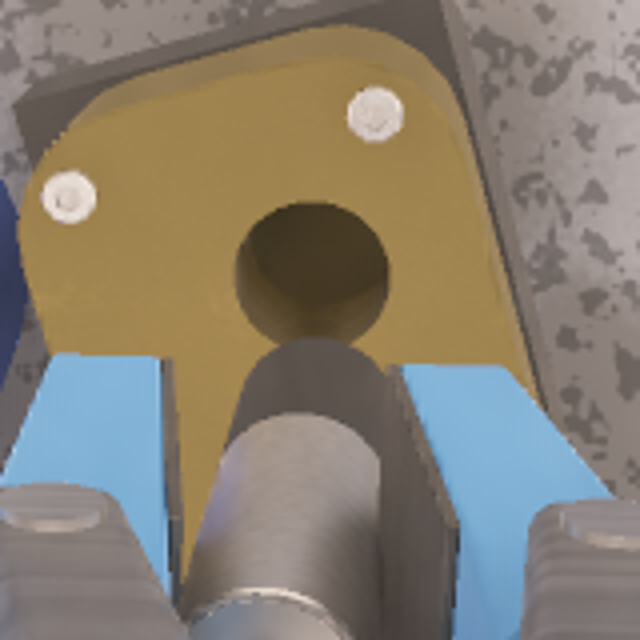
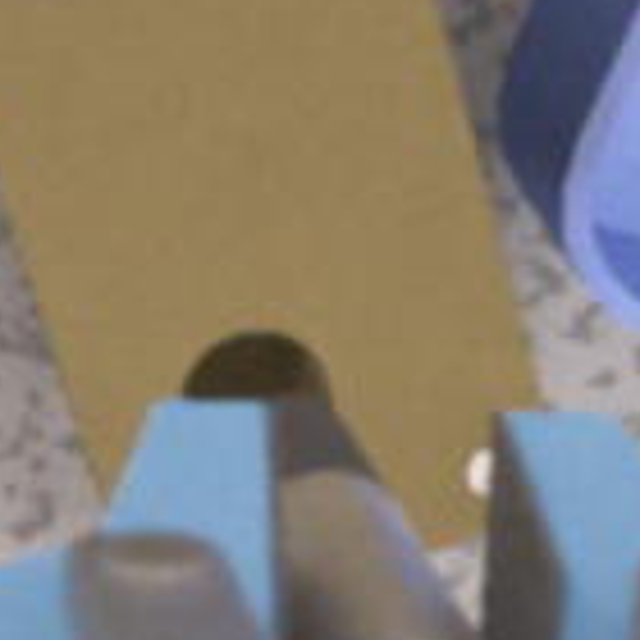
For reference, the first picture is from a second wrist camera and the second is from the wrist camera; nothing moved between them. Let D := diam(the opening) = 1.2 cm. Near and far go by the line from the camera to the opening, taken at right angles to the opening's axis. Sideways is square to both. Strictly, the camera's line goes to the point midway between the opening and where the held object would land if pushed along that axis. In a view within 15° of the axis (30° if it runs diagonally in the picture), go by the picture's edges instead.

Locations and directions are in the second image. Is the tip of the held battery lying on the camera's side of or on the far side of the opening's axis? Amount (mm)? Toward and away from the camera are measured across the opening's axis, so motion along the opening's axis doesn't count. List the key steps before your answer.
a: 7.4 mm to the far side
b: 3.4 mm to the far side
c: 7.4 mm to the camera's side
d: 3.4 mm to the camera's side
The second image: tip at (281, 468), opening at (256, 405)
The first image: tip at (317, 411), opening at (311, 277)
Let g be the gap along the axis, d the offset away from the second image's camera, and s the offset to the right in the second image
s ≈ -0.4 mm
In the second image it looks 4.5 mm out along the axis: 0.32 g + 0.95 d = 4.5
In the first image it looks 8.6 mm out along the axis: 0.26 g - 0.76 d + 0.59 s = 8.6
Solving: g = 24.1 mm, d = -3.4 mm
So: d
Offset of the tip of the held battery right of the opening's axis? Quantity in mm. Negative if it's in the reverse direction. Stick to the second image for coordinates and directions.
-0.4
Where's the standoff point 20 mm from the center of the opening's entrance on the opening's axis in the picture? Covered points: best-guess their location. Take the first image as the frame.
(293, 352)
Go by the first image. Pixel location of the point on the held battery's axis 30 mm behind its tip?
(284, 581)
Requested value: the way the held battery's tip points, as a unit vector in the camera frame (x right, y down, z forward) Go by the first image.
[0.16, -0.27, 0.95]
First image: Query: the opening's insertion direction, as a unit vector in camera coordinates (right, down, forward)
[0.16, -0.27, 0.95]
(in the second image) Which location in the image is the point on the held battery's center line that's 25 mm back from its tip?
(351, 607)
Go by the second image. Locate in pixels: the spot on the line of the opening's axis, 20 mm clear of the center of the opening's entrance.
(299, 489)
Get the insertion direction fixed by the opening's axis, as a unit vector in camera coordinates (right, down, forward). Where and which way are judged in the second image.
[-0.12, -0.27, 0.96]
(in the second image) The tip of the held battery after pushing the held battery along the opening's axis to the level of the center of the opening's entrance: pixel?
(231, 370)
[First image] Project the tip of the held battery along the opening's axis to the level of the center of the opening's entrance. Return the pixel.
(335, 314)
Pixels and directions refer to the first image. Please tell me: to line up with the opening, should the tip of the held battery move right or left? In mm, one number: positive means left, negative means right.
2.4
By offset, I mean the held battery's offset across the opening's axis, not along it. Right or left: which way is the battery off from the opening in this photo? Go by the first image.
It's off to the right.
